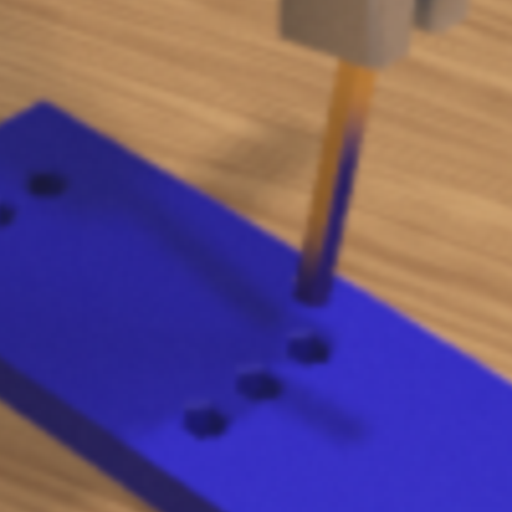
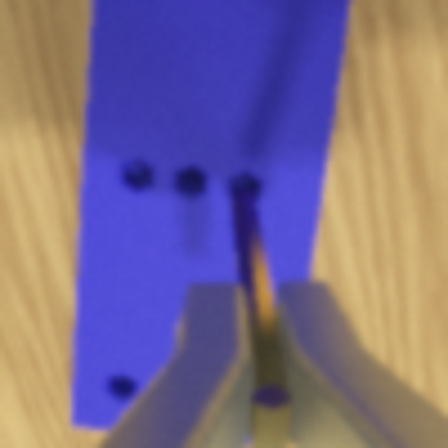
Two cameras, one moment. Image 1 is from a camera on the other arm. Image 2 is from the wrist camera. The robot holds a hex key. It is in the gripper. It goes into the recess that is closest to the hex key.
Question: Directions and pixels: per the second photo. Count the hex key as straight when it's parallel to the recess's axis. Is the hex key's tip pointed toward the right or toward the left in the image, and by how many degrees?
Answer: Toward the left, 5°
